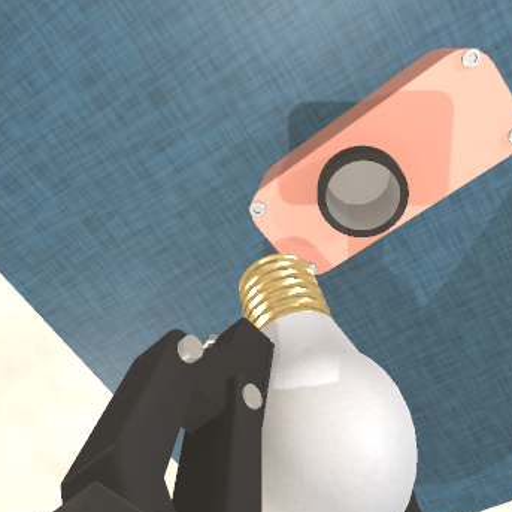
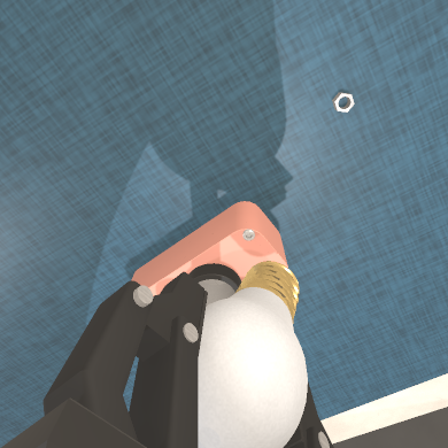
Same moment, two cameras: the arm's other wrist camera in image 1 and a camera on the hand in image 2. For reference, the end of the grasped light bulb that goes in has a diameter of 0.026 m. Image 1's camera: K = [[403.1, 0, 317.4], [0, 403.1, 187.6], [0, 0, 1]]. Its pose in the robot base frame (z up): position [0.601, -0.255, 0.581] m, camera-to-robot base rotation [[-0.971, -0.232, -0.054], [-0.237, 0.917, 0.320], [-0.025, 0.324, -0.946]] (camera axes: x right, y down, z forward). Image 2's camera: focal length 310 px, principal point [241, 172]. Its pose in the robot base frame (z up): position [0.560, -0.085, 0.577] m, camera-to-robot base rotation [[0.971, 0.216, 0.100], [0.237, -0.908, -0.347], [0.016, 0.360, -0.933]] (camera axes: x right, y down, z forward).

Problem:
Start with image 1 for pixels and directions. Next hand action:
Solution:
Tilt the grasped light bulb's back end 19° left and 12° towards the camera, pivoting on its leading end. Move the grasped light bulb 29 mm right and 25 mm towards the camera. Then push it straight in.
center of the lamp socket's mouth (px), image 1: [362, 196]
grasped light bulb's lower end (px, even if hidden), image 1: [276, 281]
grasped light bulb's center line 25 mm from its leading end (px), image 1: [293, 341]
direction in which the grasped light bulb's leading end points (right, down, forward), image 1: [-0.29, -0.50, 0.82]
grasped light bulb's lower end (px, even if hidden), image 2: [272, 286]
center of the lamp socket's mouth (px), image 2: [212, 299]
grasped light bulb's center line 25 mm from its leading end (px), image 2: [259, 317]
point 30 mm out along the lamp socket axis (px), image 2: [207, 348]
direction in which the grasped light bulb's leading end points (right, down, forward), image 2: [0.30, -0.14, 0.94]
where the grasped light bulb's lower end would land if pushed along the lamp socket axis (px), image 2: [268, 261]
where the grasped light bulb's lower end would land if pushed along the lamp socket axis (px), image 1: [281, 255]
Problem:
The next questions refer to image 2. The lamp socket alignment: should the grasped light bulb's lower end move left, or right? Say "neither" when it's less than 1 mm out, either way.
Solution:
left
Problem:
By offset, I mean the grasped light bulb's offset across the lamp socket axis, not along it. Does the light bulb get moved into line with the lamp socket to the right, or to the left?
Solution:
left
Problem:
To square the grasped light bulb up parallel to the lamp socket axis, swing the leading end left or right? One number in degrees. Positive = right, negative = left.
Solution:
-18
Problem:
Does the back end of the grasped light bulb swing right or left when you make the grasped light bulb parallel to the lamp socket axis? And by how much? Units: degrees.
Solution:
18° right
